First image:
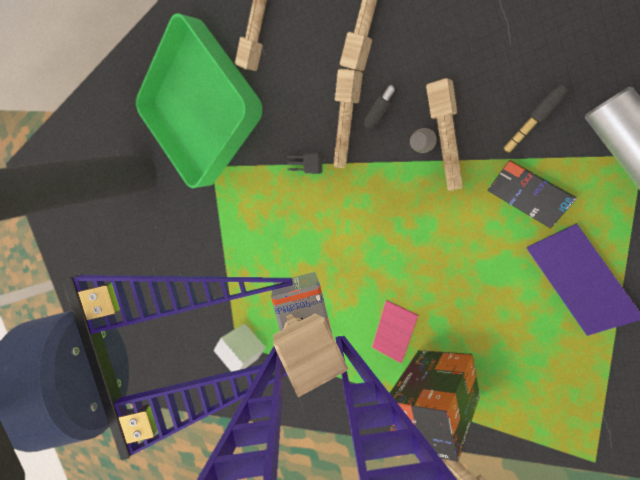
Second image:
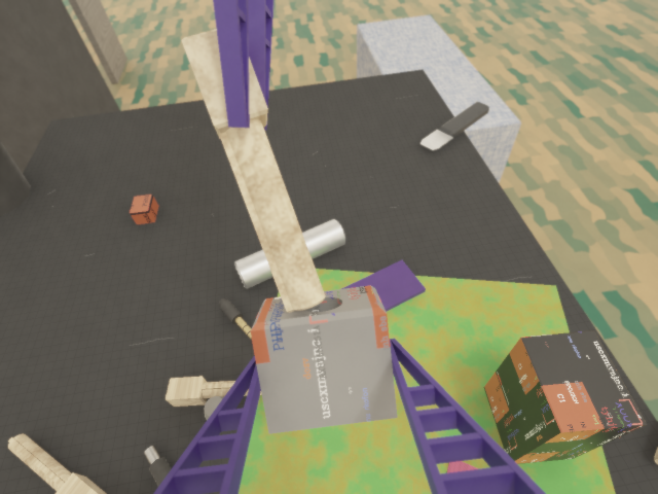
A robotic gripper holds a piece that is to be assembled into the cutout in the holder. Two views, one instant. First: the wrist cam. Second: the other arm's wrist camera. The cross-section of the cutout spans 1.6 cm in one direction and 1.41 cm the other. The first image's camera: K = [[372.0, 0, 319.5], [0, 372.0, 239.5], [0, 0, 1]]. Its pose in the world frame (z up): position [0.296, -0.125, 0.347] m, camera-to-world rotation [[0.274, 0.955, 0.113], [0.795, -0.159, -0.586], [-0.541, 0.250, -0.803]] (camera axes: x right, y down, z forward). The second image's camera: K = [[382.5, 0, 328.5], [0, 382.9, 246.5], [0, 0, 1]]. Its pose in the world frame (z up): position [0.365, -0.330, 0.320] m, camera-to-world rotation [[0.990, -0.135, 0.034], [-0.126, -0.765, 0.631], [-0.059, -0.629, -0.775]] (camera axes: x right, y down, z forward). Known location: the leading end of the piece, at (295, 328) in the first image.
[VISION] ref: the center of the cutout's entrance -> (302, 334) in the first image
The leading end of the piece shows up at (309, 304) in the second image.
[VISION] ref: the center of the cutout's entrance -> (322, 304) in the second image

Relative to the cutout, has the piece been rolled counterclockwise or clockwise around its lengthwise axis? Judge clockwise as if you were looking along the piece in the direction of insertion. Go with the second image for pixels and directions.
Counterclockwise
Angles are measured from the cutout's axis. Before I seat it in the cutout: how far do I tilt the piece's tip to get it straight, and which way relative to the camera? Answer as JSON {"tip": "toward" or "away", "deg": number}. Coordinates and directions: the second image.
{"tip": "away", "deg": 6}
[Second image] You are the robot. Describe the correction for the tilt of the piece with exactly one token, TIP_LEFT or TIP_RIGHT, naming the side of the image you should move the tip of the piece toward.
TIP_LEFT
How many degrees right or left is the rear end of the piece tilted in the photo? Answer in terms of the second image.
12° left.
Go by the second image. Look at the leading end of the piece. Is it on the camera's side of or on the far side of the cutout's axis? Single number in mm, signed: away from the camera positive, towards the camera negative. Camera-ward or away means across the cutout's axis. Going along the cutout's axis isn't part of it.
-2.6
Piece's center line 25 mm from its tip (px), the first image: (297, 333)
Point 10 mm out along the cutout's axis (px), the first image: (302, 340)
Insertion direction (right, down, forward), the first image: [-0.08, -0.09, 0.99]
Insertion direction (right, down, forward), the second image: [0.13, 0.97, 0.20]
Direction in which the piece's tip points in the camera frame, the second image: [0.34, 0.94, 0.10]
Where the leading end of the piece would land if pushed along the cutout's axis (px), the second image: (310, 308)
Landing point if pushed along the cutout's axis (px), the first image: (295, 327)
